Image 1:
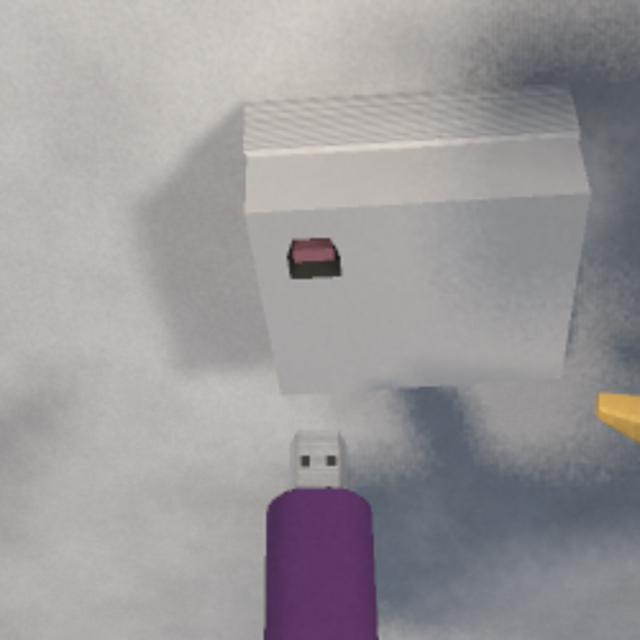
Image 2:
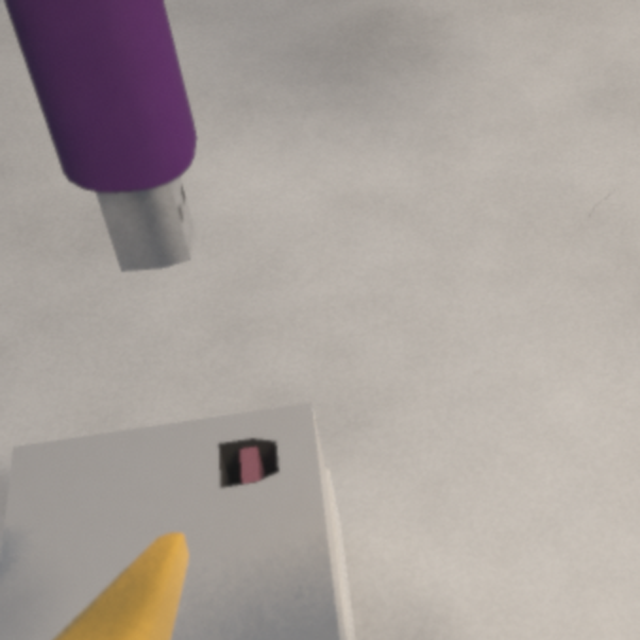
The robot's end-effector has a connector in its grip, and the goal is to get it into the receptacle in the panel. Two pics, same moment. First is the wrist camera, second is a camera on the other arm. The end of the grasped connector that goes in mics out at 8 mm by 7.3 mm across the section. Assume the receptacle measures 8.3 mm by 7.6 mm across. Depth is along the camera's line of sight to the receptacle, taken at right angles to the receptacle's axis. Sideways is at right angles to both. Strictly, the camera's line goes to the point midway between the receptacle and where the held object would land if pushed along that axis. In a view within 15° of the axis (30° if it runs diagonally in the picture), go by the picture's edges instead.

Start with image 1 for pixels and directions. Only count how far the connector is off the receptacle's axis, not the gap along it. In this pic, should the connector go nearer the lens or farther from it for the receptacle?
Nearer

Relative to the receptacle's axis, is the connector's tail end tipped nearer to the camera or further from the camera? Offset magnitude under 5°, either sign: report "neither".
neither

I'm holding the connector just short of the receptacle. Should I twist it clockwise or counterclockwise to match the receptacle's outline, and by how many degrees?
Counterclockwise, 5 degrees.
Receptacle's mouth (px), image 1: (313, 258)
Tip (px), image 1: (318, 446)
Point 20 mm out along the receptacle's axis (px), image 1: (315, 351)
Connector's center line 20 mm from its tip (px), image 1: (320, 564)
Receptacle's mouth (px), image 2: (248, 460)
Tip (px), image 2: (159, 248)
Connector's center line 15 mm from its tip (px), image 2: (125, 130)
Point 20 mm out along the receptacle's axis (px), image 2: (217, 347)
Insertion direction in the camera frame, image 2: [-0.02, 0.69, 0.72]
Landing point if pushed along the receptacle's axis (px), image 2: (223, 464)
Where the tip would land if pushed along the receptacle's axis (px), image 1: (315, 275)
